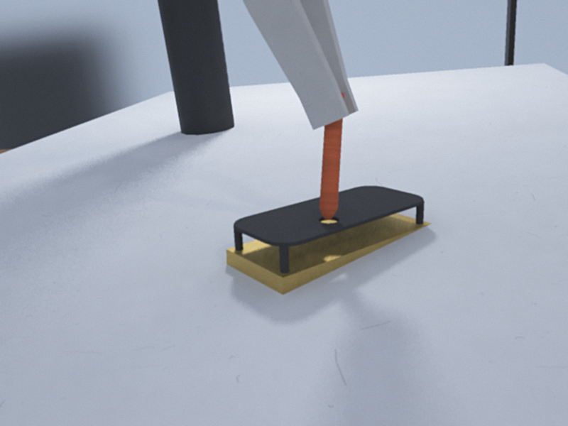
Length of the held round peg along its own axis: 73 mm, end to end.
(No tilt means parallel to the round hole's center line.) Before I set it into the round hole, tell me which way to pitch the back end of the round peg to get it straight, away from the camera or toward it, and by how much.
Toward the camera by 21.4°

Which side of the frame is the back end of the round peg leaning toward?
Right
